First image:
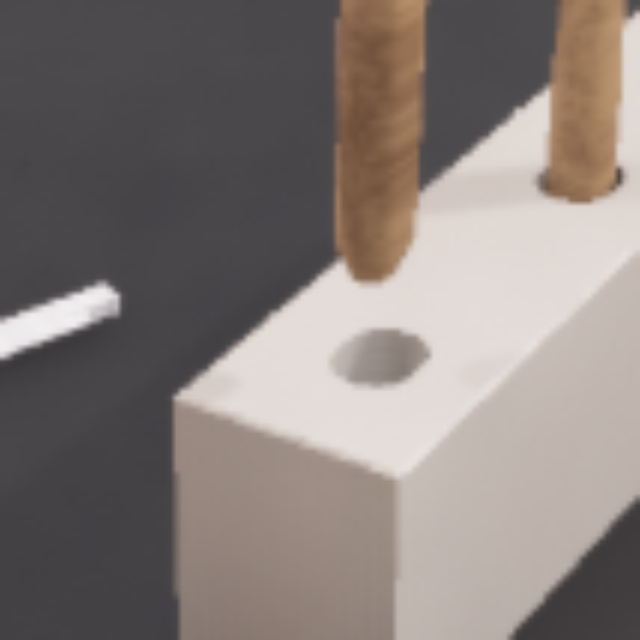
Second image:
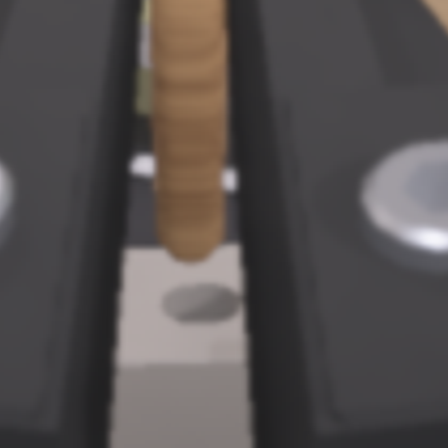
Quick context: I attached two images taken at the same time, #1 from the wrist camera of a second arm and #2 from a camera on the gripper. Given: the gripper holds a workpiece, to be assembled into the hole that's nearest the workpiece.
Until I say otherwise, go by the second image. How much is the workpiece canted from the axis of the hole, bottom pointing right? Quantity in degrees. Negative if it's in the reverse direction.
+1
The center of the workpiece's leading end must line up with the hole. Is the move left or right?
right
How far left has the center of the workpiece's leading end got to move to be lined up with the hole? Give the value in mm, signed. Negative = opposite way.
-1.6
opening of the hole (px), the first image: (379, 357)
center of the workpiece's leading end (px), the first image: (374, 270)
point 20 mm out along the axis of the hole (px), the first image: (384, 185)
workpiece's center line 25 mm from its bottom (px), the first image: (381, 45)
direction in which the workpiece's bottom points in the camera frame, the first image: [0.01, 0.82, 0.58]
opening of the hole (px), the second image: (201, 303)
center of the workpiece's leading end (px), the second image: (190, 254)
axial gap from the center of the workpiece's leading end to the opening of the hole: 11.2 mm
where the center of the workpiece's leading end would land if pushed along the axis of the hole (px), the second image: (190, 304)
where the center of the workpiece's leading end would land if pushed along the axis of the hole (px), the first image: (372, 365)
